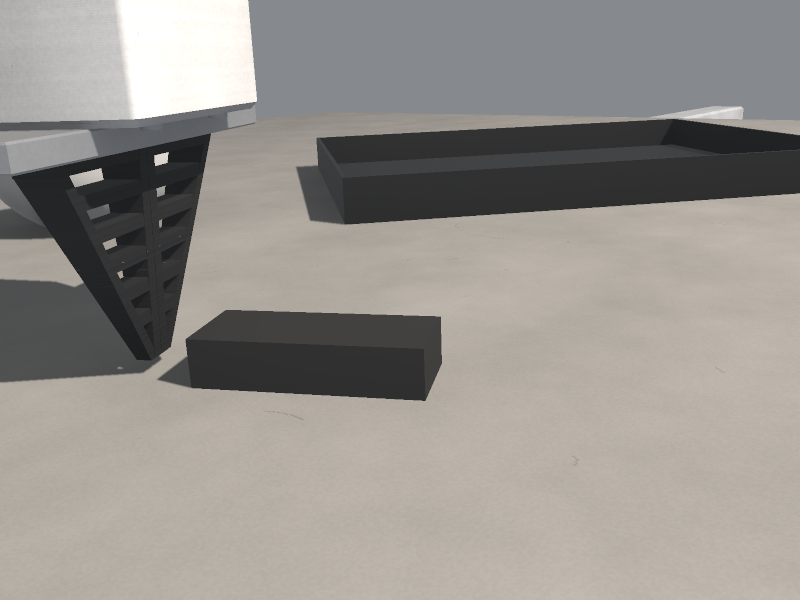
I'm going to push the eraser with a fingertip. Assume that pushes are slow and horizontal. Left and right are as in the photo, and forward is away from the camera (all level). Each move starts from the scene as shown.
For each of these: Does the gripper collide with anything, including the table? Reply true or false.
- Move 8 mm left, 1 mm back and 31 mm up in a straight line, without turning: false
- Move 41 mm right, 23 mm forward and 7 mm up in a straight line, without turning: true
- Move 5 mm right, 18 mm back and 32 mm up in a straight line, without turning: false
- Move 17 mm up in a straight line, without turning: false
